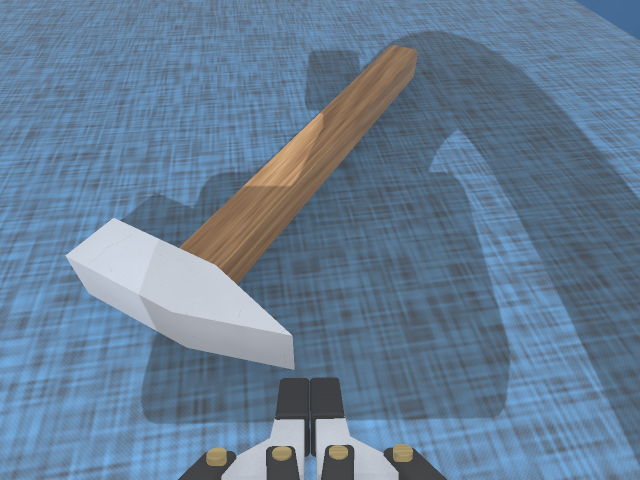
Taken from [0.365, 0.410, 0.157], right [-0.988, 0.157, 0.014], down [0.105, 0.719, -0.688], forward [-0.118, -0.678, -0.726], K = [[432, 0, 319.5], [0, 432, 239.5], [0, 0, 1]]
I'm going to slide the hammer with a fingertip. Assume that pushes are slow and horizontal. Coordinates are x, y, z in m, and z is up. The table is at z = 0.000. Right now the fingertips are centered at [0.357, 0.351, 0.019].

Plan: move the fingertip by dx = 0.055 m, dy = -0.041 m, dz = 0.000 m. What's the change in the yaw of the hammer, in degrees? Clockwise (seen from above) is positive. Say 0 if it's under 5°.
0

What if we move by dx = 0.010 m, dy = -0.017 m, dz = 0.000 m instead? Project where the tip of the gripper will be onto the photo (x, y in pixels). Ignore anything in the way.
[273, 354]

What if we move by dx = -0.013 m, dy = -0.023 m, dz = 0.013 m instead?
[336, 310]
